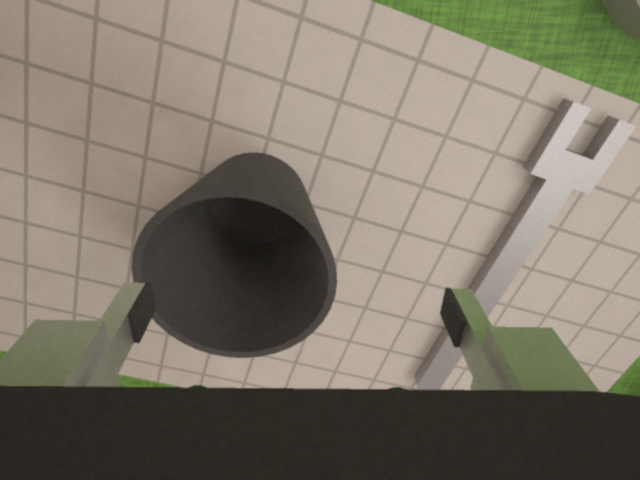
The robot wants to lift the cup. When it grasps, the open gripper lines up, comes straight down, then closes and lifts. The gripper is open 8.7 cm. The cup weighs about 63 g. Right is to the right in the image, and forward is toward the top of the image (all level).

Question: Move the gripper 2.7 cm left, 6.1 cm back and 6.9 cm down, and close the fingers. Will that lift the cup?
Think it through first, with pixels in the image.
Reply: Open fingertips: [165, 312] and [337, 315]
Their height above the table: 5.1 cm
Way in: clear.
The fingers overlap it by 3.0 cm from their tips.
They meet a corner or a slope.
That's too steep for friction to hold.
Answer: No
